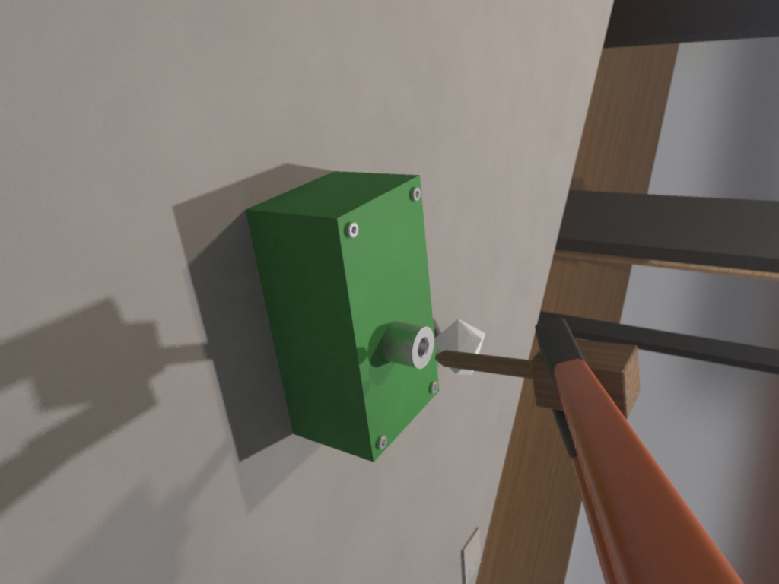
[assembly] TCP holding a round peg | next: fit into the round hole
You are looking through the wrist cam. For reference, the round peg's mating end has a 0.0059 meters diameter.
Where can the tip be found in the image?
(436, 357)
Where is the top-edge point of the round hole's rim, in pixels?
(425, 338)
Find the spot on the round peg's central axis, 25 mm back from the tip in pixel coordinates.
(503, 365)
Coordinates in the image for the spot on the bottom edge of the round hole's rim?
(421, 357)
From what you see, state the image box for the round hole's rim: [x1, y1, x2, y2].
[418, 338, 428, 356]
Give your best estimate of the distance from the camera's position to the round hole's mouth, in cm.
22.2 cm
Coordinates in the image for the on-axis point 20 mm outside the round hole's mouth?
(474, 358)
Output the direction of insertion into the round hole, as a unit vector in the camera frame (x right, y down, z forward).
[-0.83, -0.14, 0.53]
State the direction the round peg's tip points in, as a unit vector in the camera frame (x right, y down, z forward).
[-0.81, -0.05, 0.58]
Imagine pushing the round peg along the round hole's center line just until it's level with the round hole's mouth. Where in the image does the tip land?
(418, 353)
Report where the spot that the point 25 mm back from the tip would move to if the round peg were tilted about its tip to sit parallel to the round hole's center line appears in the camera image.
(504, 372)
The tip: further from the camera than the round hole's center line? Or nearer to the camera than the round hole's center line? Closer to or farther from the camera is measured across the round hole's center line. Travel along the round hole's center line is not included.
nearer
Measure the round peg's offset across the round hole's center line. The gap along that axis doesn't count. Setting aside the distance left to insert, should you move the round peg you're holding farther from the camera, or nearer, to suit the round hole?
Farther
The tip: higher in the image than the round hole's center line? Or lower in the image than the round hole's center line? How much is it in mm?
lower, 2.2 mm
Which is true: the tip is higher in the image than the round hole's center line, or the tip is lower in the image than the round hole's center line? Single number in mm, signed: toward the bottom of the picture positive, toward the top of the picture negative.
2.2
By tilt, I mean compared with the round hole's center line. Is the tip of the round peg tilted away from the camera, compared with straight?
Yes
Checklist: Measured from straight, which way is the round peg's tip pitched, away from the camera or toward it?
The tip is pitched 4° away from the camera.
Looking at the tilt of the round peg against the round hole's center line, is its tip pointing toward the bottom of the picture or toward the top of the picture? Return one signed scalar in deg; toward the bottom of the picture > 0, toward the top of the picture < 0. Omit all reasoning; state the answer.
5
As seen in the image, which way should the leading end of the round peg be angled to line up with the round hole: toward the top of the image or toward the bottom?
top
